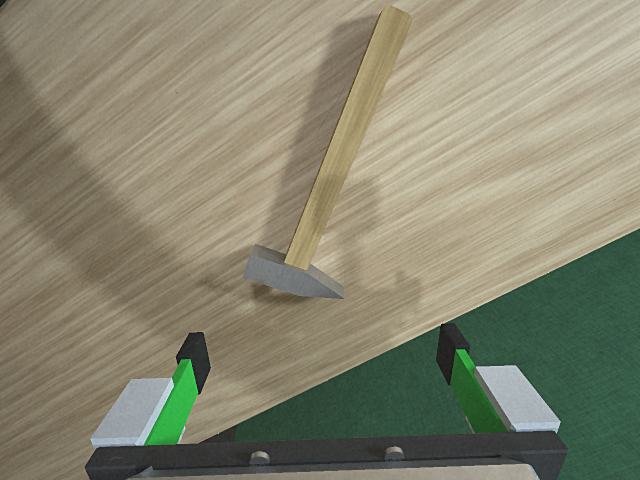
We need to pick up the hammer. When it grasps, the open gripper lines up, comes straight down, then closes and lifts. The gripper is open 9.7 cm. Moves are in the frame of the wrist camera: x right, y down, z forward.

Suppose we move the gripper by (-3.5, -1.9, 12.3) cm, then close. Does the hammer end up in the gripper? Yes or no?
Yes

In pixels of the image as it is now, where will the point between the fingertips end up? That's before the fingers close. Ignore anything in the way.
(277, 271)

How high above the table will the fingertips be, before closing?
1.0 cm

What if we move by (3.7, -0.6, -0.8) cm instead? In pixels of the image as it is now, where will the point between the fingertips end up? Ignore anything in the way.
(415, 338)

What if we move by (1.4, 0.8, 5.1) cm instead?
(346, 330)
